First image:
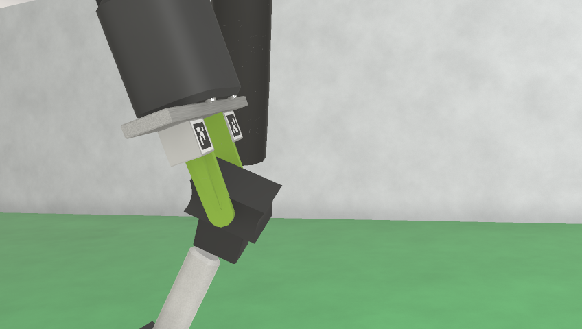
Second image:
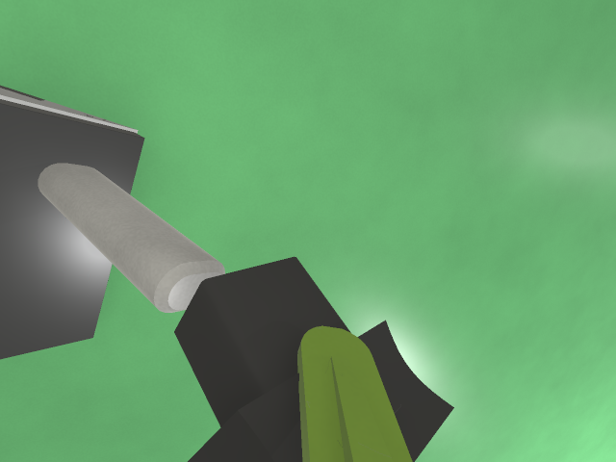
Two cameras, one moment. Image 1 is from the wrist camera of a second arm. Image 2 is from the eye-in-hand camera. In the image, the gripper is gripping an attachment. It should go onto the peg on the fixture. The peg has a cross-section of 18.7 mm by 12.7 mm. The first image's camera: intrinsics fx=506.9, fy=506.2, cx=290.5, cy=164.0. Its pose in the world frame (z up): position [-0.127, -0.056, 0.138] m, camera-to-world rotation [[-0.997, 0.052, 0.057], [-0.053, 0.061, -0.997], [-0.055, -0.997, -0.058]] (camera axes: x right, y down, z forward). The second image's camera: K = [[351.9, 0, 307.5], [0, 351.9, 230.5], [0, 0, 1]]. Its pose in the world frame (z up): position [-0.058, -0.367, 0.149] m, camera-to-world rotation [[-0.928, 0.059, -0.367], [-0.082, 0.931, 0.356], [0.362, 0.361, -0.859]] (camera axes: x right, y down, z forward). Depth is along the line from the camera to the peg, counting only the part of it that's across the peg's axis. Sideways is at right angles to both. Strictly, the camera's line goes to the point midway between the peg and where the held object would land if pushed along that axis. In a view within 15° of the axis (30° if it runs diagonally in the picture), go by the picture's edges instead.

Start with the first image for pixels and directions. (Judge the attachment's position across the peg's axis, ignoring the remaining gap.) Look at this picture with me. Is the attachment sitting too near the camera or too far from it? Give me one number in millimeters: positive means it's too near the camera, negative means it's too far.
-1.7 mm
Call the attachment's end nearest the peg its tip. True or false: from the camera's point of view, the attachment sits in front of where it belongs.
False
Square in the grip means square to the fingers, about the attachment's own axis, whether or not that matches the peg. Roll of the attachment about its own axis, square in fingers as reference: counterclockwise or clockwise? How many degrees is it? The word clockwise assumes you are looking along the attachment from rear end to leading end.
1 degree clockwise
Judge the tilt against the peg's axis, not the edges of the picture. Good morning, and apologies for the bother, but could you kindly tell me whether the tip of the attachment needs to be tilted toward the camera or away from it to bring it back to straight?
Toward
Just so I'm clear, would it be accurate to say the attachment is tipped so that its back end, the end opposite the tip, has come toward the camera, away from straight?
Yes
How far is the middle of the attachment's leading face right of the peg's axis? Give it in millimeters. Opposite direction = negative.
5.1
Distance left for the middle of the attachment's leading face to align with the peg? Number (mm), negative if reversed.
5.1
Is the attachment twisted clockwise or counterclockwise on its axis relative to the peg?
Counterclockwise
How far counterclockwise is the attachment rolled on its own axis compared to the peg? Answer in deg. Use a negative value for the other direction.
11
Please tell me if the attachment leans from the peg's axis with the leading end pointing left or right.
Right
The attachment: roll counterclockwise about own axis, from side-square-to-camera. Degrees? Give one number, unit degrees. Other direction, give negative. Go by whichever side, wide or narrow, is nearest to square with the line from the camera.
-15
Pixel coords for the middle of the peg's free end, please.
(206, 253)
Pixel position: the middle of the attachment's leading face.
(221, 244)
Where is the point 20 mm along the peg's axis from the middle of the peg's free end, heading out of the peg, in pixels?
(221, 221)
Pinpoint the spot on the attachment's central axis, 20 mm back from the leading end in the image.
(228, 217)
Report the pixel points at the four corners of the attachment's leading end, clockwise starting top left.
(208, 224), (248, 242), (234, 265), (192, 245)
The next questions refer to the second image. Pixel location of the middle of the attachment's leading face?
(238, 292)
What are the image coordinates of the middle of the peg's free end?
(197, 290)
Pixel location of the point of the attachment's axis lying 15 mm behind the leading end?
(273, 351)
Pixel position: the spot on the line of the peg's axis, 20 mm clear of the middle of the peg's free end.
(258, 342)
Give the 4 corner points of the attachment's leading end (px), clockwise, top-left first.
(201, 279), (298, 254), (263, 301), (171, 333)
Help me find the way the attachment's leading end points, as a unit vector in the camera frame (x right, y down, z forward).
[-0.56, -0.73, 0.39]
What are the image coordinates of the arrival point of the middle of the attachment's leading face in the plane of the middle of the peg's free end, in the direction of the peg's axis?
(216, 275)
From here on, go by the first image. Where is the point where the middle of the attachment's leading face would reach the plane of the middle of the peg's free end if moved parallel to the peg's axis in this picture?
(215, 255)
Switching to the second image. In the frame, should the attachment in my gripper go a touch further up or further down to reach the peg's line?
down
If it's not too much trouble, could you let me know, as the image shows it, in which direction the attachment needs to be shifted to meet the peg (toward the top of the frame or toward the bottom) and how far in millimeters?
Toward the bottom of the frame, 5.1 mm
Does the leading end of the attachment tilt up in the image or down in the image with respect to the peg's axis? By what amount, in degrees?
18 degrees up
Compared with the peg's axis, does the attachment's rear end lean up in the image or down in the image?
Down
